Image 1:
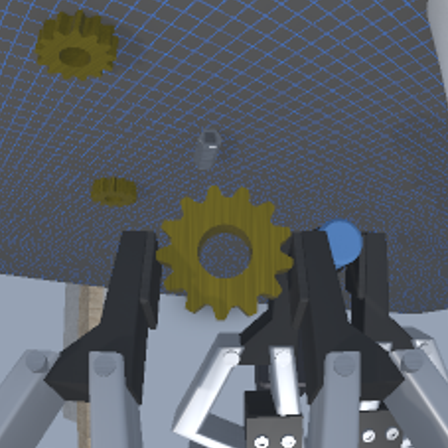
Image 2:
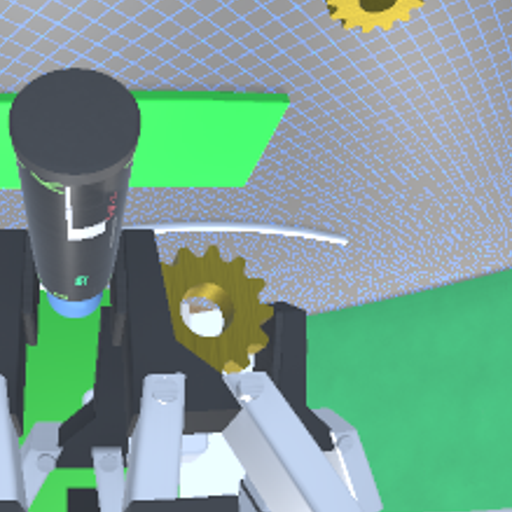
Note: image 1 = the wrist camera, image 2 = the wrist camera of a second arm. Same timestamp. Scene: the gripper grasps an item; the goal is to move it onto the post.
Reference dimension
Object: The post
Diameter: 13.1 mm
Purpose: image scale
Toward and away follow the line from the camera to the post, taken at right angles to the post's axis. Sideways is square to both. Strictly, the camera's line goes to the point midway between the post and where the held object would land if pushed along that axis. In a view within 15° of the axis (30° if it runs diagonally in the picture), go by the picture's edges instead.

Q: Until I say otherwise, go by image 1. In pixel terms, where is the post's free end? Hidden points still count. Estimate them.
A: [340, 240]
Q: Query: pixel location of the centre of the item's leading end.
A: [224, 257]
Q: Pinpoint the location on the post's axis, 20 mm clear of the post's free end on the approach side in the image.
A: [362, 225]
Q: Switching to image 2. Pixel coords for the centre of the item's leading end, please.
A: [207, 309]
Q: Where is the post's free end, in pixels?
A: [74, 292]
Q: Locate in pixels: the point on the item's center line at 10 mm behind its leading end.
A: [198, 320]
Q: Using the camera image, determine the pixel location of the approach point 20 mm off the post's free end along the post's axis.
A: [74, 315]
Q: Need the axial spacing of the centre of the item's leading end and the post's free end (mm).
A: 0.2 mm
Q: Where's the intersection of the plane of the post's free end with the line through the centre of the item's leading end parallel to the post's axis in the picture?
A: [208, 309]
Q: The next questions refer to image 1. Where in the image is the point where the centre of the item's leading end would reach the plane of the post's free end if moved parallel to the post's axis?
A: [224, 257]
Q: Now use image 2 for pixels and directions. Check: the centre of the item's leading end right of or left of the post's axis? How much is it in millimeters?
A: Right, 30.9 mm
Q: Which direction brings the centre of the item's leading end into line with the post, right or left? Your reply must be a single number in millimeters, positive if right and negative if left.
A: -30.9
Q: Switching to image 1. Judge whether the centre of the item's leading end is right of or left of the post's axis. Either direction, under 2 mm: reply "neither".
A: Left
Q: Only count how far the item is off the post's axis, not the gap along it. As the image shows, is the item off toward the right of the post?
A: No
